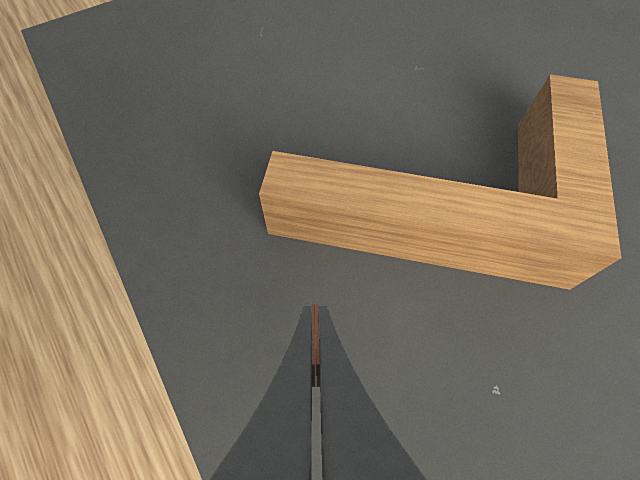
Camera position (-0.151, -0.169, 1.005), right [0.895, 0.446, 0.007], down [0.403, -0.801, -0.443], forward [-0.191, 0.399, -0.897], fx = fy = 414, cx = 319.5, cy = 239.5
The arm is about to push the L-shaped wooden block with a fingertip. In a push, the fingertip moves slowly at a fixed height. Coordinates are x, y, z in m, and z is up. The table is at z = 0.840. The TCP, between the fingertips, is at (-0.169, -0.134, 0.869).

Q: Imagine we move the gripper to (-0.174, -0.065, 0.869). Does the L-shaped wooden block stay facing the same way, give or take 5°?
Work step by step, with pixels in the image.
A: The push goes from (315, 313) to (380, 159).
In the image, it goes mostly up.
The center of mass is at (472, 200). Projected to the push's height, it's at (483, 183).
The push's line passes left of the center of mass.
Pushing up, left of the center of mass, turns it clockwise.
Answer: No.
